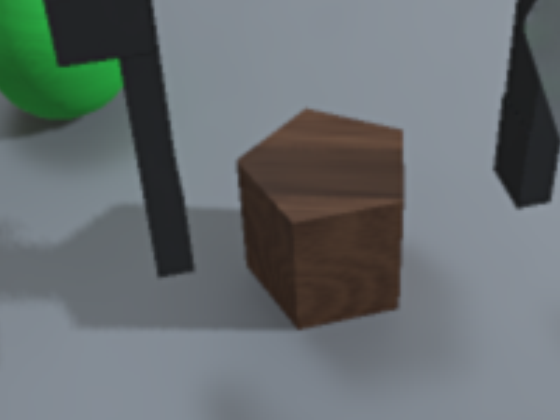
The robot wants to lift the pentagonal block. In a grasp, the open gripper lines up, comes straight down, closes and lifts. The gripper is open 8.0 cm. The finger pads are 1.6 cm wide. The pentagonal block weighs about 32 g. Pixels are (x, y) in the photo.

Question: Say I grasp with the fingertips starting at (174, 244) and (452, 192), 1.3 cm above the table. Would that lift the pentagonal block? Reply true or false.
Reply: true
